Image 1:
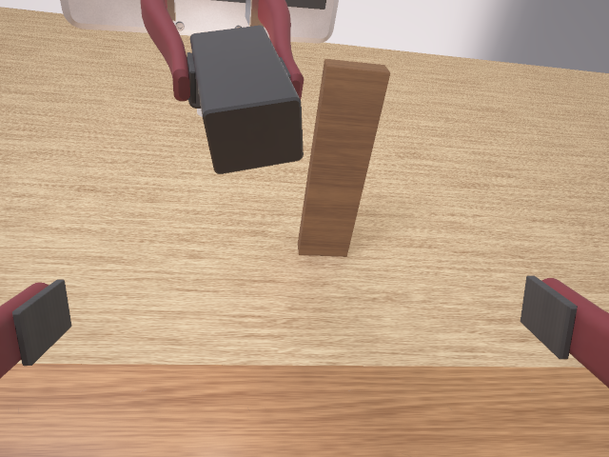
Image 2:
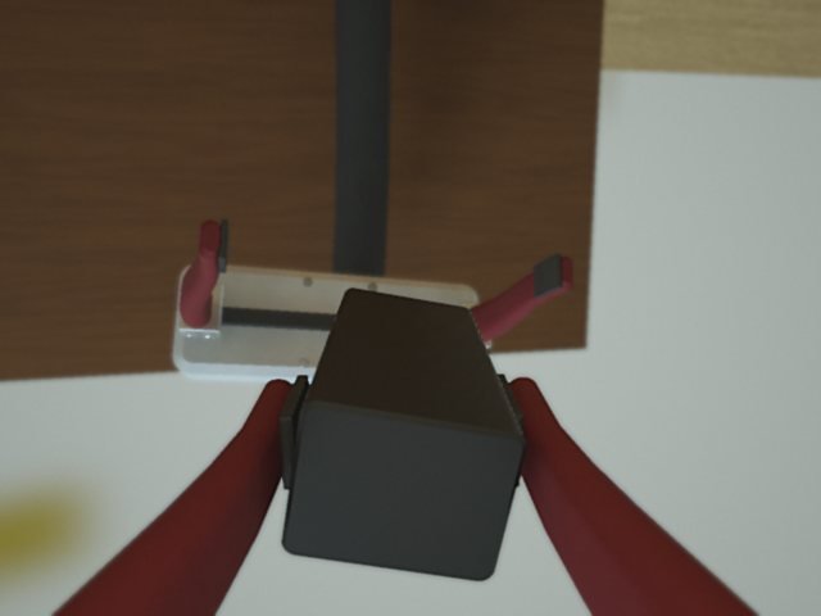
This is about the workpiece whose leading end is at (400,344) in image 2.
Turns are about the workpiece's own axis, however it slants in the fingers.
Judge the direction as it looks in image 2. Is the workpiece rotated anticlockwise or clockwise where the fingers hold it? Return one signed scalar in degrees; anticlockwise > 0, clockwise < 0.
-11
